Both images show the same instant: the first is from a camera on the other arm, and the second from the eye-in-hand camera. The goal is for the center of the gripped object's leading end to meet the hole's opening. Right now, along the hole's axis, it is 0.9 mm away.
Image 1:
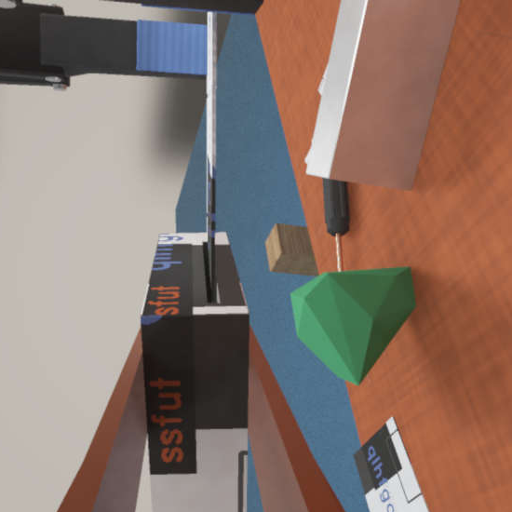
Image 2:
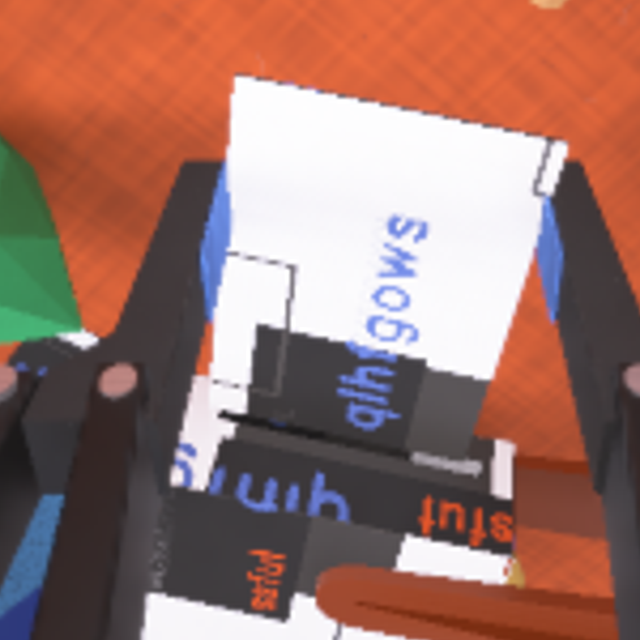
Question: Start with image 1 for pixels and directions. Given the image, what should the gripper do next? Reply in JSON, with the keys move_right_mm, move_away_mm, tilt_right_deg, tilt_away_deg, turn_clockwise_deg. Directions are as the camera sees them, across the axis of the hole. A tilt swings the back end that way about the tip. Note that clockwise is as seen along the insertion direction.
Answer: {"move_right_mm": -0.3, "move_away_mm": -3.4, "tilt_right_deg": -1, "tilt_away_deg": -1, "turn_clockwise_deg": -1}
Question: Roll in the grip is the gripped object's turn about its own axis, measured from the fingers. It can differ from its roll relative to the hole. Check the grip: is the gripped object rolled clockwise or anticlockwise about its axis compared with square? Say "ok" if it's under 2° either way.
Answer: Clockwise
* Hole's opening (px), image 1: (209, 266)
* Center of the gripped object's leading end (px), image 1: (210, 260)
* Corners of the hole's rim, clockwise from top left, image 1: (202, 241), (210, 241), (220, 302), (207, 303)
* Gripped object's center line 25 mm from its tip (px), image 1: (210, 173)
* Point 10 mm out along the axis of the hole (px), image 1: (209, 232)
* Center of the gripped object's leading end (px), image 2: (335, 433)
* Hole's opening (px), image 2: (350, 440)
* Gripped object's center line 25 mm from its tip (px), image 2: (351, 355)
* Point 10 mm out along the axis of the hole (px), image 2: (357, 412)
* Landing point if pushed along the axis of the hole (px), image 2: (334, 435)
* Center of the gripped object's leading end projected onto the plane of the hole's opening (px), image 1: (210, 263)
